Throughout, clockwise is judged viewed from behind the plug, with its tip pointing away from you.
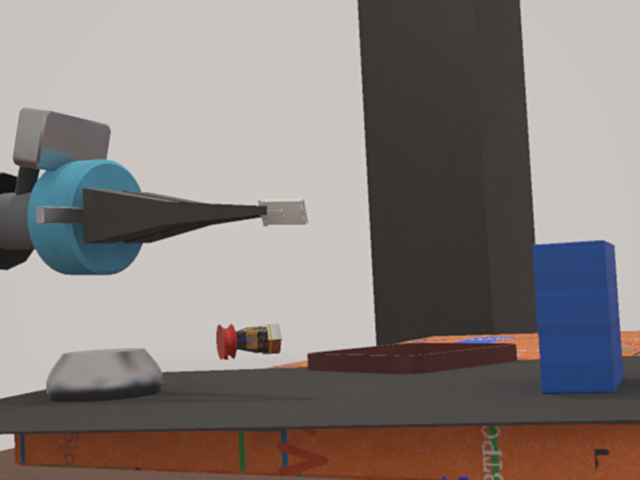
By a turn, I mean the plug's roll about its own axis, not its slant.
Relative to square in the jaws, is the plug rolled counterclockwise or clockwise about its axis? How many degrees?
21° clockwise
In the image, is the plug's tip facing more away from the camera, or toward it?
toward
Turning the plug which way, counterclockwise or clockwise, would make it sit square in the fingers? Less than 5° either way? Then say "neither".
counterclockwise
